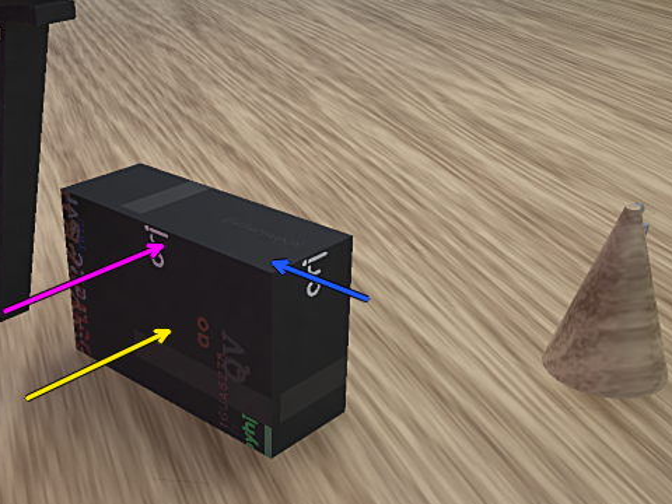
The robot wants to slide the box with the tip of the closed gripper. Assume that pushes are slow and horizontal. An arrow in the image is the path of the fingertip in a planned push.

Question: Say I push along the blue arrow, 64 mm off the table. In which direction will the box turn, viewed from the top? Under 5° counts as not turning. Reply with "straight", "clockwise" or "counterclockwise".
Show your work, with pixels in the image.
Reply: The push goes from (366, 299) to (274, 263).
In the image, it goes mostly left.
The center of mass is at (200, 298). Projected to the push's height, it's at (198, 233).
The push's line passes through the center of mass.
Pushing left, through the center of mass, slides it with almost no turn.
Answer: straight
